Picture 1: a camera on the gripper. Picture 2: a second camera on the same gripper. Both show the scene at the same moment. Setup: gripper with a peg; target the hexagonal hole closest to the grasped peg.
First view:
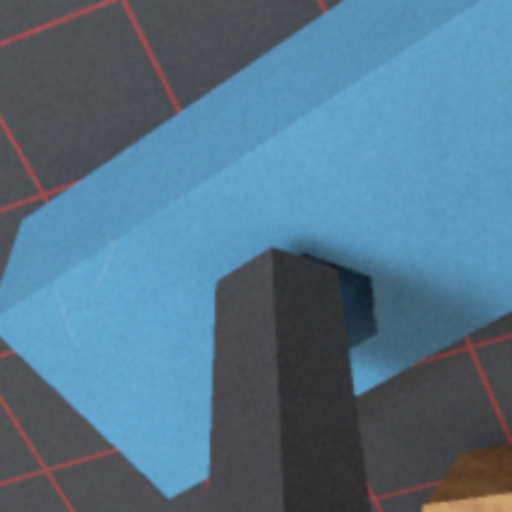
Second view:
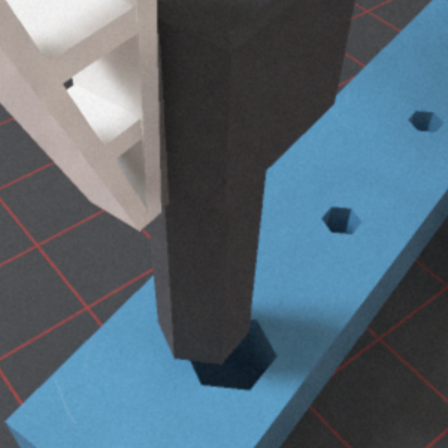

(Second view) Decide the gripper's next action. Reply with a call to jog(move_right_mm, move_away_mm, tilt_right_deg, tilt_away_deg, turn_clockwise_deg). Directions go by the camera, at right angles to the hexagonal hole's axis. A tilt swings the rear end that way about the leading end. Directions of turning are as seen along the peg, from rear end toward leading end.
jog(4.9, -2.6, 0, -1, 0)
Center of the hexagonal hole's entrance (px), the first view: (312, 310)
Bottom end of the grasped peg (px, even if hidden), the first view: (280, 298)
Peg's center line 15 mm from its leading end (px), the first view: (285, 392)
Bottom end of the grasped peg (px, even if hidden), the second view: (203, 330)
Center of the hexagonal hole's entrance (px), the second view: (230, 351)
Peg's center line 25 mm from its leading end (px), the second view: (203, 238)
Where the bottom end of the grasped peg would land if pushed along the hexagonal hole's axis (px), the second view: (203, 338)
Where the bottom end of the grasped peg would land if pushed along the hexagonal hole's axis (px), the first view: (279, 283)
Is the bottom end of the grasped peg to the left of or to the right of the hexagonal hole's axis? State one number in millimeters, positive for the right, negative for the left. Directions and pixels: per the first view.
-3.7
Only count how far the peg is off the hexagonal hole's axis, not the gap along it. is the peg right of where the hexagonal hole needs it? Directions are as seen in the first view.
no
